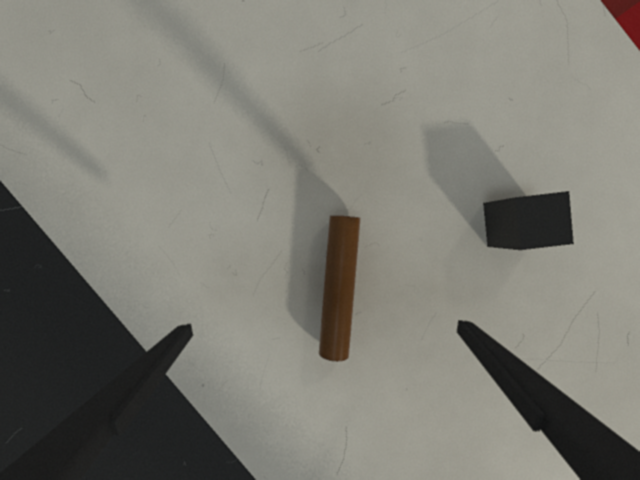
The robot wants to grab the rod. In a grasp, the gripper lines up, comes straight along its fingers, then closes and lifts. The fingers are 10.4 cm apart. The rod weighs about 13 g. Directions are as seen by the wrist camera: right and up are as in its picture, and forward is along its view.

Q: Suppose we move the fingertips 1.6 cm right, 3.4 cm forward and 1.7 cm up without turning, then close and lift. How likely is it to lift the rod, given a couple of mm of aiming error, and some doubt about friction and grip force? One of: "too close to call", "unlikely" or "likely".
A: too close to call

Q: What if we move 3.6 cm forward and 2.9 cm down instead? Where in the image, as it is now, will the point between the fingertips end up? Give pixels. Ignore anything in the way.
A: [323, 360]

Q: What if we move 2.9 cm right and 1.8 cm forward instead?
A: [386, 314]

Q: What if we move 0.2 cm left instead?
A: [320, 327]

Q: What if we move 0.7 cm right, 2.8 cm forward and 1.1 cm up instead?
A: [338, 287]

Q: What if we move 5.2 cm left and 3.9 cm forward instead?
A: [226, 303]
